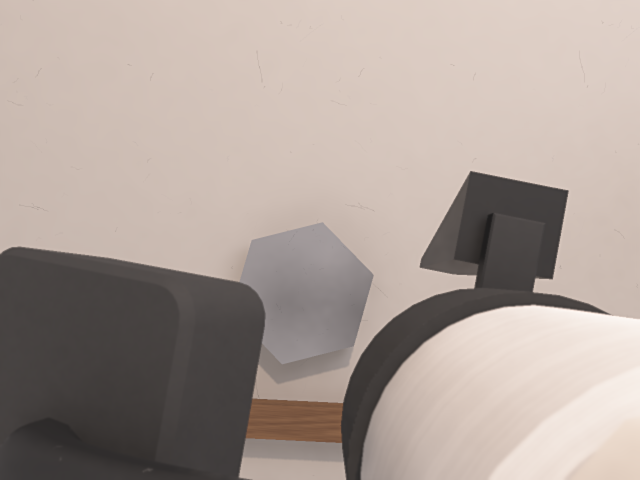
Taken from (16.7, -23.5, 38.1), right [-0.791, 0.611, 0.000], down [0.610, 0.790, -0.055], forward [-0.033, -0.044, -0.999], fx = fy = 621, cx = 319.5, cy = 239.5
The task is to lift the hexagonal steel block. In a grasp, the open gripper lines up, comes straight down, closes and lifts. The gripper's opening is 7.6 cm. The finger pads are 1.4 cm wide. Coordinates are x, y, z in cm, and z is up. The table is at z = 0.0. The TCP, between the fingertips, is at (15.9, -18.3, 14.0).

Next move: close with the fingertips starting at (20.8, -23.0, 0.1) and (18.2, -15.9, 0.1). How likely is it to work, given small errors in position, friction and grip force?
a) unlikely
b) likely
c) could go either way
a
